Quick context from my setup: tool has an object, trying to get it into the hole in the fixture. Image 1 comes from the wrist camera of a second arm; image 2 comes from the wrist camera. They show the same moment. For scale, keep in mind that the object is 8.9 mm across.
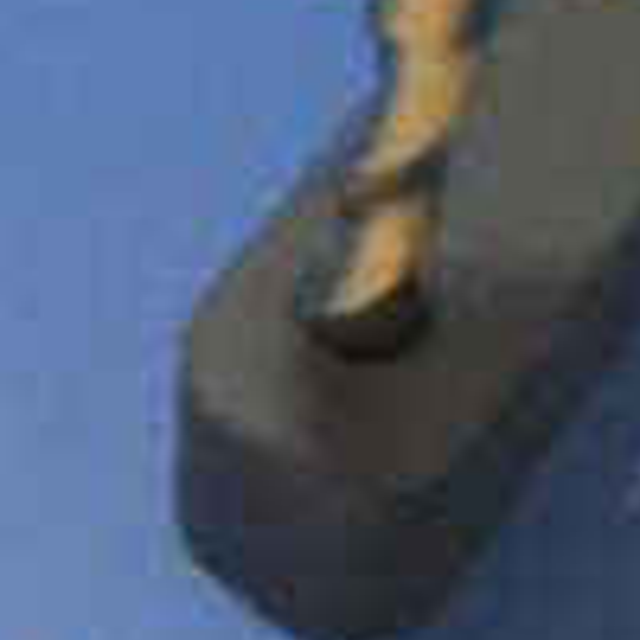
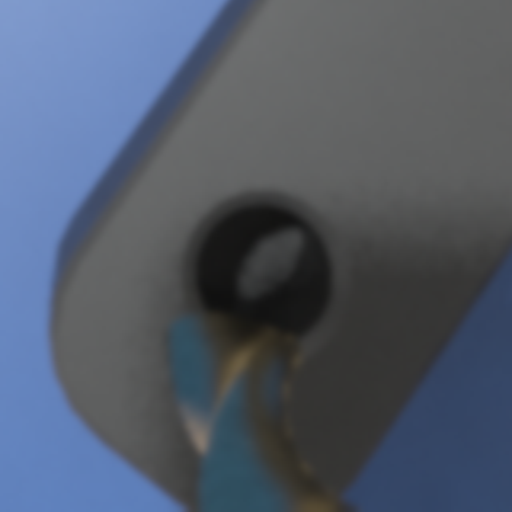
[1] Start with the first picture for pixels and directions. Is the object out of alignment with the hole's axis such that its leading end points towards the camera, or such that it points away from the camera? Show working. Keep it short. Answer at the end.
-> If it were straight, the object would be seen about 36° from end-on
It's seen about 26° from end-on
Its rear end leans 36 - 26 = 10° towards the camera, so its leading end points away from the camera
Answer: Away
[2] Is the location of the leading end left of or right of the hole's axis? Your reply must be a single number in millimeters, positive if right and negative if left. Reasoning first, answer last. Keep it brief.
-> Leading end at (343, 315), hole at (371, 305)
Gap along the axis ≈ 3.9 mm
Pushed straight in, it lands at (340, 346)
Its miss has a component of 26.9 px left
Scale that way ≈ 13.32 px/mm
Offset = 26.9 / 13.32 = 2.0 mm
Answer: -2.0
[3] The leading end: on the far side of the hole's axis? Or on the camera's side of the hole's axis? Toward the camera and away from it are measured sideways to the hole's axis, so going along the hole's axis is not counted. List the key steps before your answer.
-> Leading end at (343, 315), hole at (371, 305)
Gap along the axis ≈ 3.9 mm
Pushed straight in, it lands at (340, 346)
Its miss has a component of 44.0 px towards the camera
Scale that way ≈ 10.67 px/mm
Offset = 44.0 / 10.67 = 4.1 mm
Answer: Camera's side
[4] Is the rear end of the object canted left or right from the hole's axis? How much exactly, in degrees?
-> 4° right
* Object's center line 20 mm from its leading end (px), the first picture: (378, 195)
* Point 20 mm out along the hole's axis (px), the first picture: (390, 139)
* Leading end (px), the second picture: (230, 345)
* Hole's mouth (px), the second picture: (265, 278)
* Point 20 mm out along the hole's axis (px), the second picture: (297, 333)
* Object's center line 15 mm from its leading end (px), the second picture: (260, 449)
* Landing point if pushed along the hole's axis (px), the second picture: (226, 334)
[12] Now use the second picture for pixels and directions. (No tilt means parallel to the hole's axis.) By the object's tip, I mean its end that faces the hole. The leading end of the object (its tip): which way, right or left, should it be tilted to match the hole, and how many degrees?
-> Right, 2°
